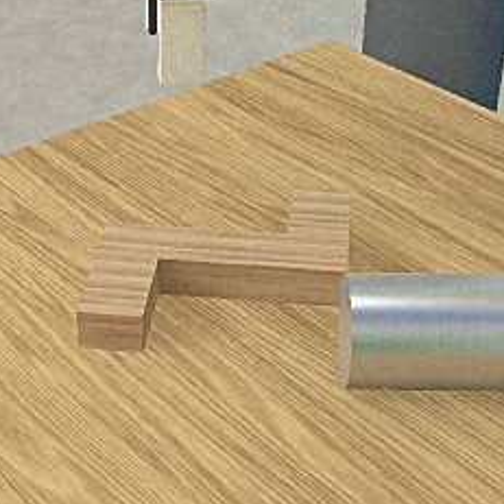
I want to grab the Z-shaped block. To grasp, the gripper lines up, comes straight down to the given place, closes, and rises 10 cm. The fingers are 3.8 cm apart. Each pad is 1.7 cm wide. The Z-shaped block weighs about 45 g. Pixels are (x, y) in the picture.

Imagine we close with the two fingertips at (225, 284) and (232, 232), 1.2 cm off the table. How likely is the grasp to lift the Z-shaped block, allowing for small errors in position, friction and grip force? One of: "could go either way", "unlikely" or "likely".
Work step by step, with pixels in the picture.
Way in: clear.
The fingers overlap it by 0.5 cm from their tips.
Width at the pads: 2.4 cm
Once gripped, the pads press on it head-on.
Weight: about 45 g
Center of mass: (223, 263), 0.3 cm horizontally from the middle of where it's gripped
The pads can hold that.
Answer: likely
